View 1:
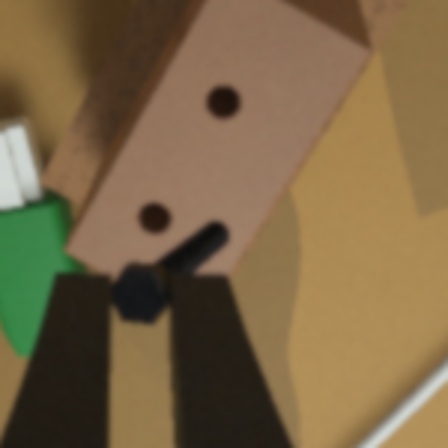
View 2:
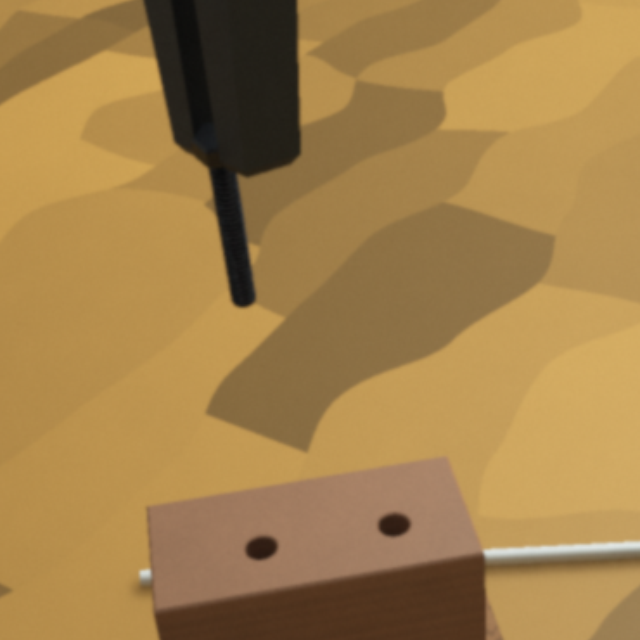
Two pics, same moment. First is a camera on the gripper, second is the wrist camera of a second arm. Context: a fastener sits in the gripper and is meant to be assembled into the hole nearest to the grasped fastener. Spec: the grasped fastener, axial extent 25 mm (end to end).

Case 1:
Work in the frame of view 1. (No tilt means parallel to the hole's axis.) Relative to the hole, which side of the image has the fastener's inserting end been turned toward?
Right
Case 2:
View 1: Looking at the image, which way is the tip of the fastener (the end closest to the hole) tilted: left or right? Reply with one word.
right
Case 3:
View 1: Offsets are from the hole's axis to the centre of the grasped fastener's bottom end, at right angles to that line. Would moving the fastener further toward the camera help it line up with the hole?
Yes
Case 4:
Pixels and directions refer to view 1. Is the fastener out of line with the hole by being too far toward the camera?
No
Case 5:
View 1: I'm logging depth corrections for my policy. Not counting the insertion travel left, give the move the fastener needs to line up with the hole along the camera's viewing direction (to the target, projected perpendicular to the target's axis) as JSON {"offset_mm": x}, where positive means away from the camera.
{"offset_mm": -3.1}
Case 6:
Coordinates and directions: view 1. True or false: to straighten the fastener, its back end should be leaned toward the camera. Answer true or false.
false
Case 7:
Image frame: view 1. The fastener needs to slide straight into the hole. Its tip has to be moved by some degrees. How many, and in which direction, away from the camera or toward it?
7 degrees, toward the camera.
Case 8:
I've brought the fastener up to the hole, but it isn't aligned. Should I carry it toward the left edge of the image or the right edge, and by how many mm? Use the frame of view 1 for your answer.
The left edge, 1.4 mm
